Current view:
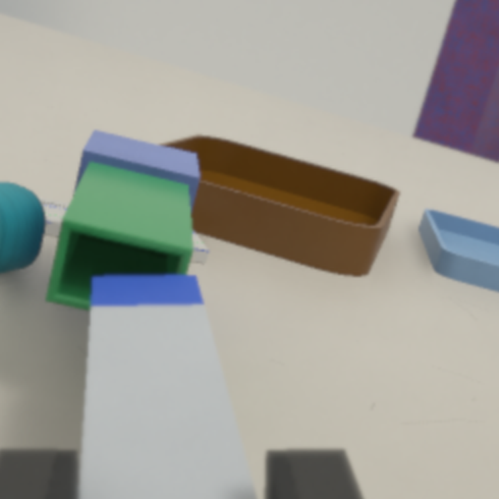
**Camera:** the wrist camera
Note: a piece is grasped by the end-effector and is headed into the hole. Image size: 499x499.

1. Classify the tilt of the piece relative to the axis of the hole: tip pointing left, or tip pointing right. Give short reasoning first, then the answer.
Tip at (145,302)
50 mm back along its center line: (154,401)
If it were straight, that would be at (137,393)
The difference has a component of 18.5 px right
At about 6.14 px/mm, that's 18.5 / 6.14 = 3.0 mm
Its rear end leans asin(3.0 / 50) = 3° that way, so its tip points left
So: left
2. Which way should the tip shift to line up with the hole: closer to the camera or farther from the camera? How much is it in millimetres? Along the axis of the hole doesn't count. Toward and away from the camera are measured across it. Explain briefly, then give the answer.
Tip at (145,302), hole at (118,275)
Gap along the axis ≈ 2.1 mm
Pushed straight in, it lands at (145,299)
Its miss has a component of 20.2 px farther from the camera
Scale that way ≈ 4.53 px/mm
Offset = 20.2 / 4.53 = 4.5 mm
So: closer, 4.5 mm
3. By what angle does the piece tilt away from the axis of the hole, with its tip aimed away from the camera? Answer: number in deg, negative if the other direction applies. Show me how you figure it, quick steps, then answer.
If it were straight, the piece would be seen about 17° from end-on
It's seen about 19° from end-on
Its rear end leans 19 - 17 = 2° farther from the camera, so its tip points closer to the camera
So: -2
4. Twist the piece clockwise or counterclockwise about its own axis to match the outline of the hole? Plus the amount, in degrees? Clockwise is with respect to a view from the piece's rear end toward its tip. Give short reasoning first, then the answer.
Across its tip, its midline runs from (93,303) to (196,302)
Matched to the hole, that would run from (94,292) to (194,313)
So it's rolled about 13° counterclockwise
So: clockwise, 13°
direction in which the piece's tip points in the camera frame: [-0.06, -0.34, 0.94]
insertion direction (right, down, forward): [0.00, -0.31, 0.95]
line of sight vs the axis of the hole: 16°
